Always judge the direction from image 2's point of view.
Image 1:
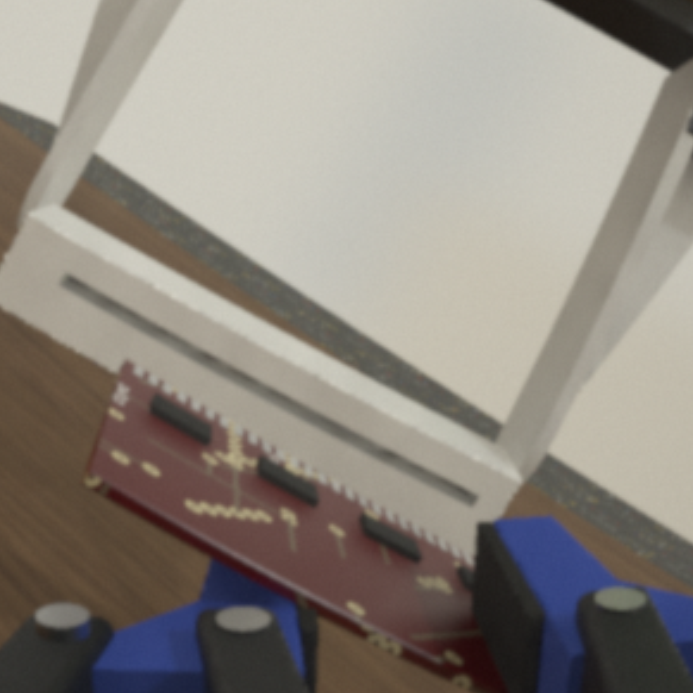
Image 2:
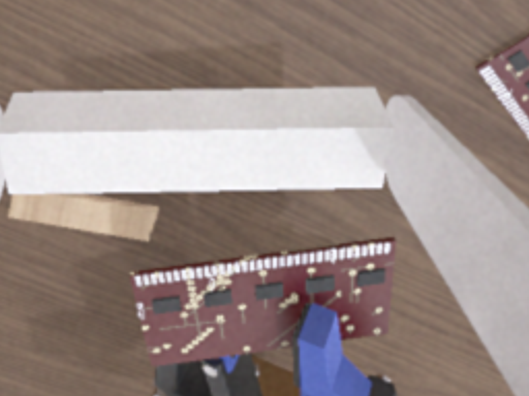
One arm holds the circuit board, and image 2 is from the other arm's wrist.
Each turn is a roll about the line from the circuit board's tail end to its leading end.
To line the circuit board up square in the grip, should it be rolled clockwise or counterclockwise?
clockwise
